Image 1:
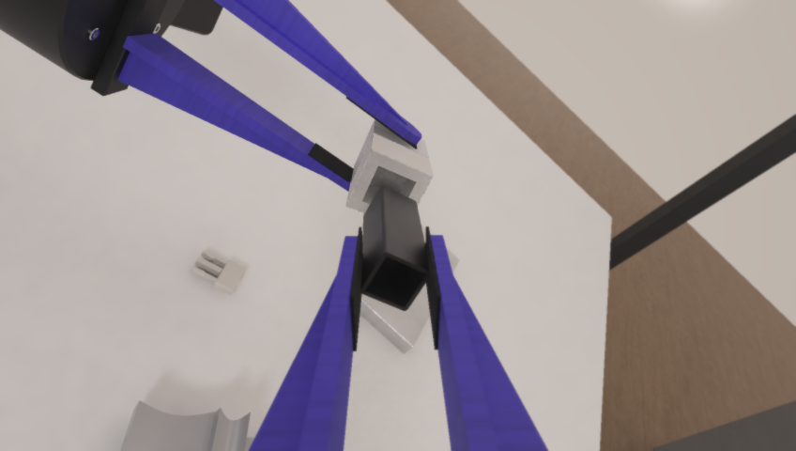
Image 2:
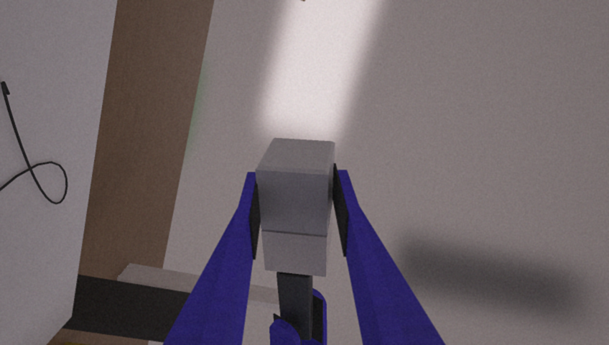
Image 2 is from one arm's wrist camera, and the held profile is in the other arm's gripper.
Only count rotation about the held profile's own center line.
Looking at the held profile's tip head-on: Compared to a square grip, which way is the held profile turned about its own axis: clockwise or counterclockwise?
counterclockwise
